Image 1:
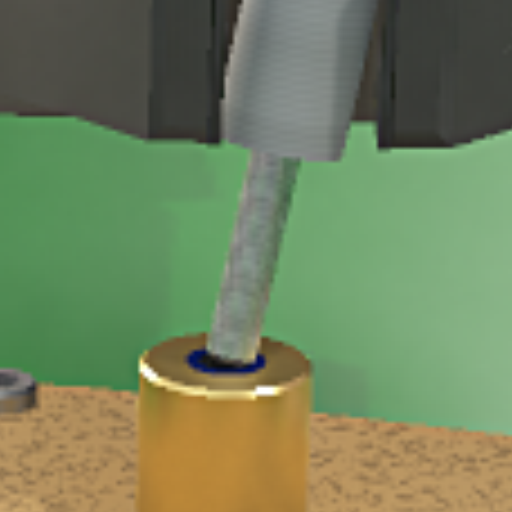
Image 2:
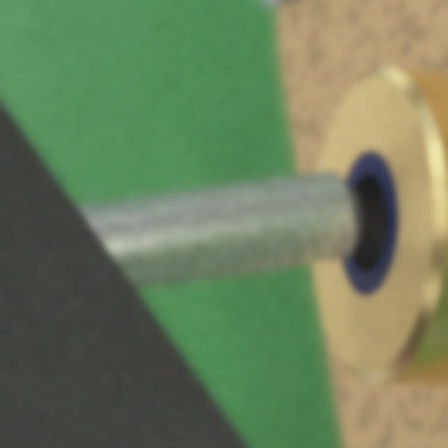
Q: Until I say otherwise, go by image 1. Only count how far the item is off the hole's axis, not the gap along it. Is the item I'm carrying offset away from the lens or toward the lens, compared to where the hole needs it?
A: It's offset toward the lens.
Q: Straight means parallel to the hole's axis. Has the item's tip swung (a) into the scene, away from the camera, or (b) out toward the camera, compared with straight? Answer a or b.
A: b
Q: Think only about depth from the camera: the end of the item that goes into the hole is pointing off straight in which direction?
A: Toward the camera
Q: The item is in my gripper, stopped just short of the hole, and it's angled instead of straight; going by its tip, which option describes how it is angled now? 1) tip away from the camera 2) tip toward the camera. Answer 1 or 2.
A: 2
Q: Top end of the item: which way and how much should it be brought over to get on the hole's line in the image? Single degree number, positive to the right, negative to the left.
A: -10°
